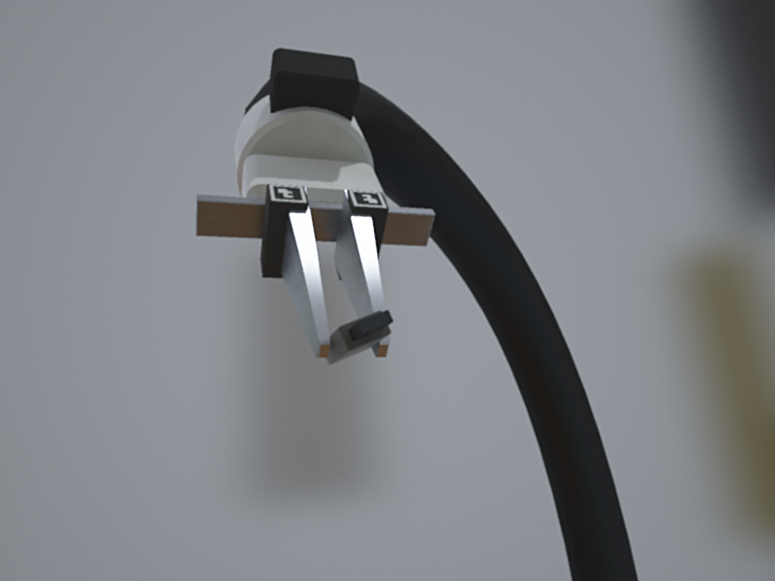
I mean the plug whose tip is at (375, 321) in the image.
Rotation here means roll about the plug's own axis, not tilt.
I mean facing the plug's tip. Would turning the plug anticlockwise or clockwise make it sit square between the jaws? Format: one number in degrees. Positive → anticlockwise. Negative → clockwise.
-22
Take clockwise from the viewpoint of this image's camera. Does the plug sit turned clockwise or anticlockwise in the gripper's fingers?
Anticlockwise
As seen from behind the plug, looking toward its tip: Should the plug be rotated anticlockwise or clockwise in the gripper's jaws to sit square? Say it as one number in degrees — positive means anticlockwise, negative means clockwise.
22
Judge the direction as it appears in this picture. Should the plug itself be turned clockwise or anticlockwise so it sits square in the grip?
Clockwise
